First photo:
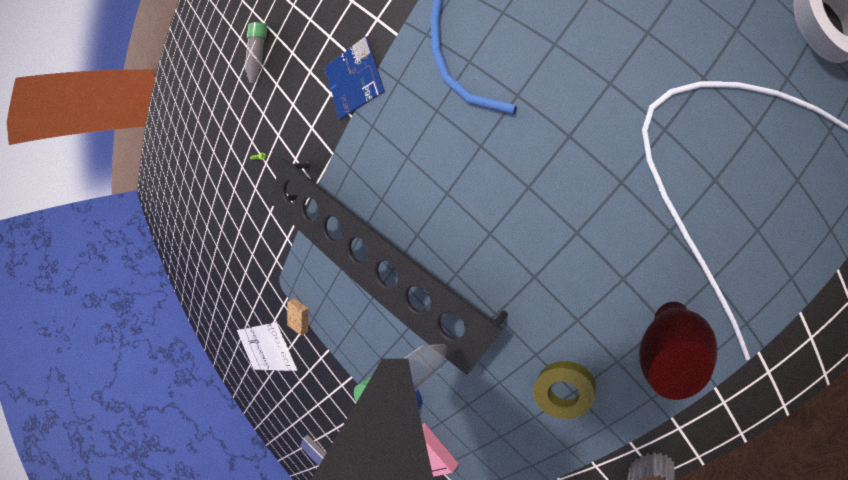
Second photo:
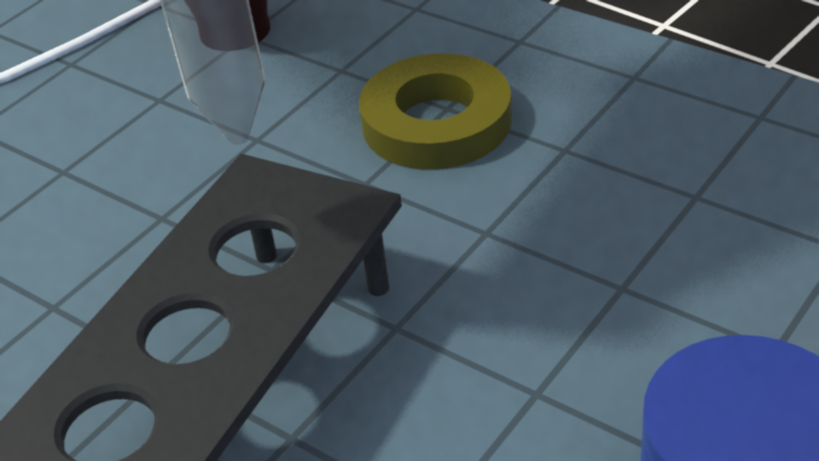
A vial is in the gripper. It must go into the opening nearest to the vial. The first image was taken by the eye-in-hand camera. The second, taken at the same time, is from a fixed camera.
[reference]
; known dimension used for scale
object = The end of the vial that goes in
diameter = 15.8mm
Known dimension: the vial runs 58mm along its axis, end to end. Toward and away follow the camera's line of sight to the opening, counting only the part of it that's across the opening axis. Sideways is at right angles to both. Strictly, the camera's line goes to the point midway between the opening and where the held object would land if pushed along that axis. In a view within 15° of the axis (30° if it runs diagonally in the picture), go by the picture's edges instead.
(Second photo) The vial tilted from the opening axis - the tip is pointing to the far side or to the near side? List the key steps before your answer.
If it were straight, the vial would be seen about 54° from end-on
It's seen about 50° from end-on
Its tail end leans 54 - 50 = 4° to the near side, so its tip points to the far side
=> far side
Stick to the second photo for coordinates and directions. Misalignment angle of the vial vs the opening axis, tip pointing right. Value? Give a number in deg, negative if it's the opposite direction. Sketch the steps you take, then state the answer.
Tip at [239, 138]
30 mm back along its center line: [209, 18]
If it were straight, that would be at [211, 13]
The difference has a component of 3.4 px left
At about 5.34 px/mm, that's 3.4 / 5.34 = 0.6 mm
Its tail end leans asin(0.6 / 30) = 1° that way, so its tip points right
=> 1
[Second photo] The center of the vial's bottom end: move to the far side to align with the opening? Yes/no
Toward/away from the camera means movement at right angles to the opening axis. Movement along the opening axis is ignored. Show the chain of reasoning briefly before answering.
The second photo: tip at [239, 138], opening at [254, 243]
The first photo: tip at [444, 347], opening at [450, 326]
Let g be the gap along the axis, d the offset away from the second photo's camera, and s the offset to the right in the second photo
s ≈ 1.7 mm
In the second photo it looks 21.7 mm out along the axis: 0.75 g + 0.66 d = 21.7
In the first photo it looks 9.7 mm out along the axis: 0.62 g - 0.62 d + 0.48 s = 9.7
Solving: g = 22.1 mm, d = 7.8 mm
=> no
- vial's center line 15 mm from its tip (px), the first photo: [428, 359]
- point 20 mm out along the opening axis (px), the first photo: [433, 341]
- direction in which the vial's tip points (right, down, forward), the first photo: [0.58, -0.20, 0.79]
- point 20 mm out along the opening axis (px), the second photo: [237, 170]
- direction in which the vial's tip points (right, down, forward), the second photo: [0.09, 0.70, 0.71]
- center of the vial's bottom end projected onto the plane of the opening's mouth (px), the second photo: [256, 219]
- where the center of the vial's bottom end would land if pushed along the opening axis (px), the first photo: [462, 330]
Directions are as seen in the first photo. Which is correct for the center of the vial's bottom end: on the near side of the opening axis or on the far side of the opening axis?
near side
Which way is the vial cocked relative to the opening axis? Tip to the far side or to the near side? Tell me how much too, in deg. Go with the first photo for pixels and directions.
near side, 2°
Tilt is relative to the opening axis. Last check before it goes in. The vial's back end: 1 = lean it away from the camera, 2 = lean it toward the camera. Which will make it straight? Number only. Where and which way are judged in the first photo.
2
